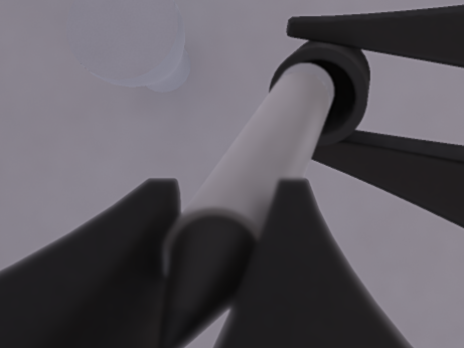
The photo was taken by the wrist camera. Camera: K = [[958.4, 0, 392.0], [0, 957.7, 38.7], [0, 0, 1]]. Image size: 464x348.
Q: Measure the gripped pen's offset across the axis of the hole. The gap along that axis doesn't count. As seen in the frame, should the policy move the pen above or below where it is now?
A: Below
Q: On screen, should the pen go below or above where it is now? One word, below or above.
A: below
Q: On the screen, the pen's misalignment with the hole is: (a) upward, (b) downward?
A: (a) upward
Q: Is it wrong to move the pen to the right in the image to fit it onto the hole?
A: No
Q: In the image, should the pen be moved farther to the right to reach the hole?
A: Yes
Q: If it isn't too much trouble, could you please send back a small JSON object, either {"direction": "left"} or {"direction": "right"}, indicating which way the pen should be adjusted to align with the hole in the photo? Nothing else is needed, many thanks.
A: {"direction": "right"}
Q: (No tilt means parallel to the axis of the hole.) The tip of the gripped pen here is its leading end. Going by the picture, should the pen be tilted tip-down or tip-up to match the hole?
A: tip-down
